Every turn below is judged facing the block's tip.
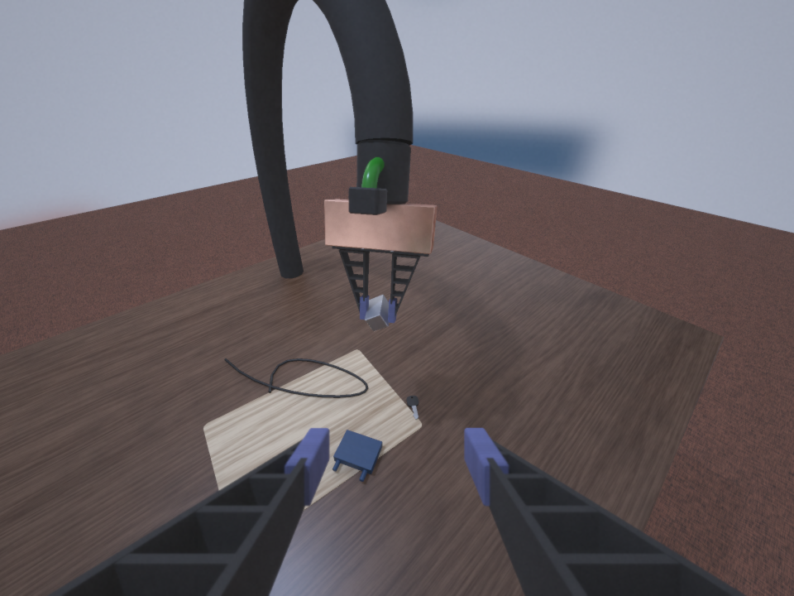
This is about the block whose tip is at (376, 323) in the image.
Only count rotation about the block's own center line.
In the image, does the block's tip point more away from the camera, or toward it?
Toward
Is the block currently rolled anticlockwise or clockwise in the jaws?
Anticlockwise
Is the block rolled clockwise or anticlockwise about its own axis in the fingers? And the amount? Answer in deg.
Anticlockwise, 27°
